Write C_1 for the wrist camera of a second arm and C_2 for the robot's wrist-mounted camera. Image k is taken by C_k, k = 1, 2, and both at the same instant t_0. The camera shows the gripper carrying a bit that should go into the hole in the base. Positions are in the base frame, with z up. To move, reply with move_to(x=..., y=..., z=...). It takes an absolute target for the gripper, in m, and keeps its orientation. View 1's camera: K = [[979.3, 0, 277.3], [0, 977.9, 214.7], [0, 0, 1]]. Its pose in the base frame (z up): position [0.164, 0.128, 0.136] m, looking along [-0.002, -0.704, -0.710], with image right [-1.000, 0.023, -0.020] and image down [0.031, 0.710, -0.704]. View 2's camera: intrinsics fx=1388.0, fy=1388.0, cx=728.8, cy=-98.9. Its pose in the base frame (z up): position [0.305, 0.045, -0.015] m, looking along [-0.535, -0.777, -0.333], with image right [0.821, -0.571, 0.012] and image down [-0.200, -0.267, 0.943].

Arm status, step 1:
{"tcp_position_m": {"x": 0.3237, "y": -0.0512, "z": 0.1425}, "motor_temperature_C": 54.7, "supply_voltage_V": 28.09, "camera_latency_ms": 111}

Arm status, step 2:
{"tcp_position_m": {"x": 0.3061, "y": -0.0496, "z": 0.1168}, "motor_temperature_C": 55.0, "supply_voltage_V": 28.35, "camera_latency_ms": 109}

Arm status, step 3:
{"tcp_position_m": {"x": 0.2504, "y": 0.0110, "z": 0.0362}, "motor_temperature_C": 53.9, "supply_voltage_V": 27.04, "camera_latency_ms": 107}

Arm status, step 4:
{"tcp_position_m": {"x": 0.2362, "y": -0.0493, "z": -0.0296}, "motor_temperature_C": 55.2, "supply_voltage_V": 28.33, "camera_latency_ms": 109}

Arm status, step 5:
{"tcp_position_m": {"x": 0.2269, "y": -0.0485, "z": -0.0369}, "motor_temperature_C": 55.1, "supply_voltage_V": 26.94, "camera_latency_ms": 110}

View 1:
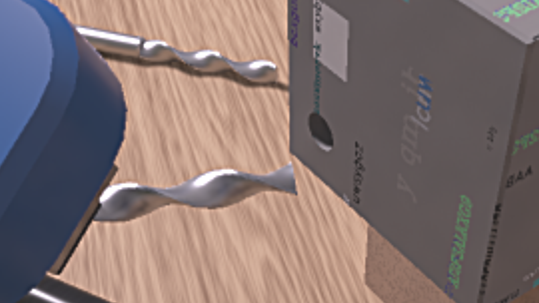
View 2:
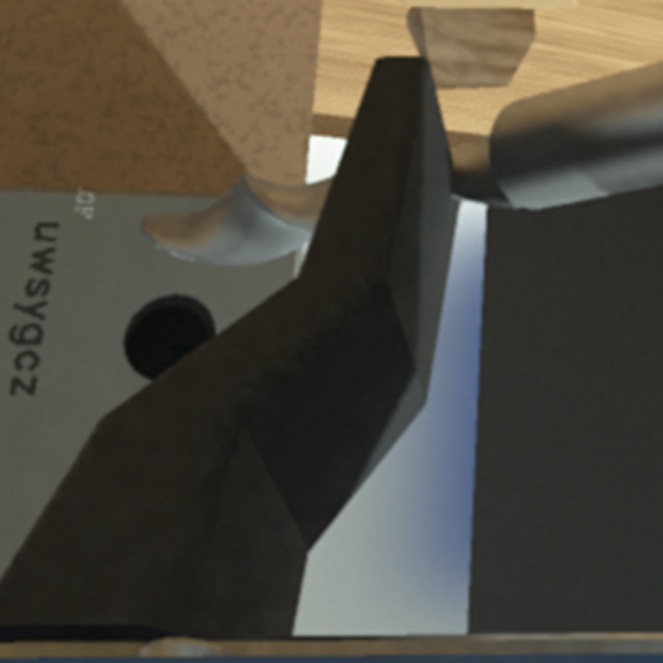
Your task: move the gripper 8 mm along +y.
move_to(x=0.2269, y=-0.0405, z=-0.0369)

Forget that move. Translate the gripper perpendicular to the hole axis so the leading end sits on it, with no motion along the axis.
move_to(x=0.2271, y=-0.0489, z=-0.0259)
